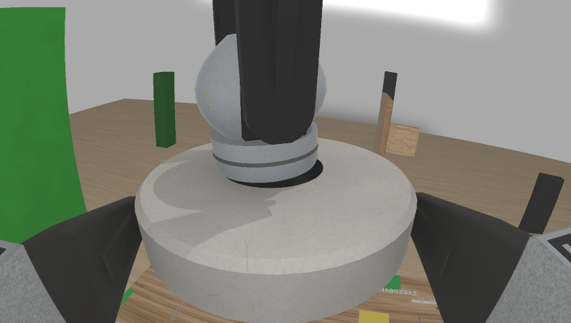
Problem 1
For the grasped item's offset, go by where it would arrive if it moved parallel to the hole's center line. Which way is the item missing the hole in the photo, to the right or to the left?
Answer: It's missing it to the left.
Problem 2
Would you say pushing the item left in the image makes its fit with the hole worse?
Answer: Yes
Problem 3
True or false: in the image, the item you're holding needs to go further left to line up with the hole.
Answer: False
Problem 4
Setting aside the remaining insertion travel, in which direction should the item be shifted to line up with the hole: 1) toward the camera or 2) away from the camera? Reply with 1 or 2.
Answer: 2
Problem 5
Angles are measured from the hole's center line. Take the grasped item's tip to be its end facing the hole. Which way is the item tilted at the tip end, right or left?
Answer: Right
